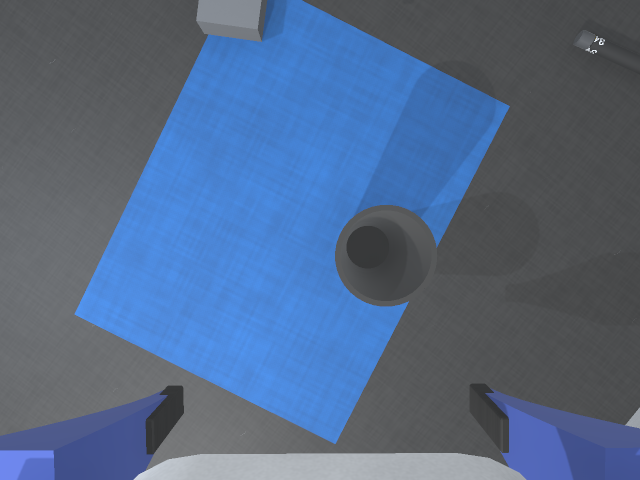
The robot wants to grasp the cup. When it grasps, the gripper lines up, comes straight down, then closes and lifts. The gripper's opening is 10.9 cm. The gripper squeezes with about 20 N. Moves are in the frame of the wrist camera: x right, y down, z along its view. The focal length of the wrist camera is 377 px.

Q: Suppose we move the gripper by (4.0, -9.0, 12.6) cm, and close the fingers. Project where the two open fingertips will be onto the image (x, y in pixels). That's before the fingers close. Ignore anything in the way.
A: (302, 199) and (454, 198)

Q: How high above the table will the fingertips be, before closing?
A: 5.9 cm

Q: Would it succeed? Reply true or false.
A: false
